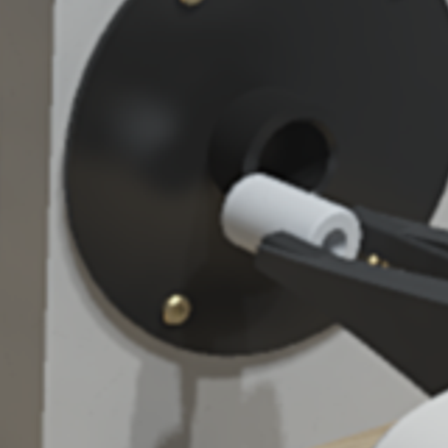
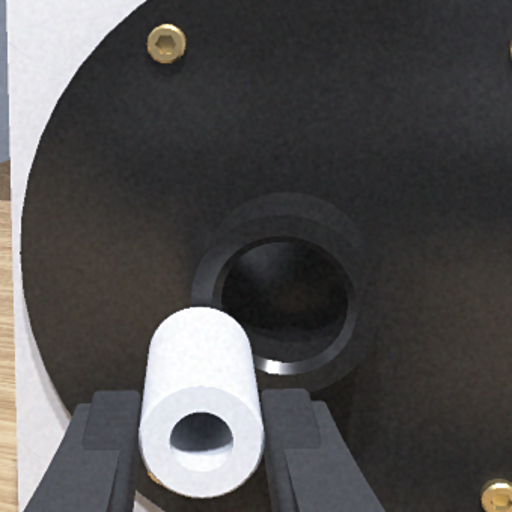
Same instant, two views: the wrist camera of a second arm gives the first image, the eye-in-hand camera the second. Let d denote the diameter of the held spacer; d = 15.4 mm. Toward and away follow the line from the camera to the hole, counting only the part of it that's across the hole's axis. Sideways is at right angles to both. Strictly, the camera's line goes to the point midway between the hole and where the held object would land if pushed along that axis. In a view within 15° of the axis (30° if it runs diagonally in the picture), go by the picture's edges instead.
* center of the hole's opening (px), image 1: (297,164)
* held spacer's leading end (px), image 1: (251,210)
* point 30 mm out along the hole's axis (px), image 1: (380,207)
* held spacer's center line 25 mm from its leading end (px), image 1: (332,245)
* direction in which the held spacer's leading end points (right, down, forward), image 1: [-0.74, -0.21, 0.64]
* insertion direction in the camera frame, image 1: [-0.64, -0.22, 0.74]
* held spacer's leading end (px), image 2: (200,356)
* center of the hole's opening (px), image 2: (283,306)
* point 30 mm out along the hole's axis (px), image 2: (269,396)
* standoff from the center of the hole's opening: 1 mm
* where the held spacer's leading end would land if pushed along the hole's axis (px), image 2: (201,353)
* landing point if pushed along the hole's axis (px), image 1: (247,208)
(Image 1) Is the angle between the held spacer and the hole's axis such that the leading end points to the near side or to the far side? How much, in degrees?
near side, 7°
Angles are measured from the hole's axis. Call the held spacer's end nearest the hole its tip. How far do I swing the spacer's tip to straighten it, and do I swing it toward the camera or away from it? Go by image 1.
7°, away from the camera
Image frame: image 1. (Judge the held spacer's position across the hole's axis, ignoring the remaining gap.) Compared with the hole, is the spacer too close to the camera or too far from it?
Too close
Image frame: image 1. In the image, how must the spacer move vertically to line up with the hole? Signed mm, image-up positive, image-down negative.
+13 mm
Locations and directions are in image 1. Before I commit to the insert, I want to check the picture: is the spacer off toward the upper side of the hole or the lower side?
It's off toward the lower side in the picture.
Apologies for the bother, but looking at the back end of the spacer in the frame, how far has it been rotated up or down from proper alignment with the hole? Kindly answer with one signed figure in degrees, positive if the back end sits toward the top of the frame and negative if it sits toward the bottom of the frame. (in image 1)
+4°
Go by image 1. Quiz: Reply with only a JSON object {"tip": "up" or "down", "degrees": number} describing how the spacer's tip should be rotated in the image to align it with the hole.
{"tip": "up", "degrees": 4}
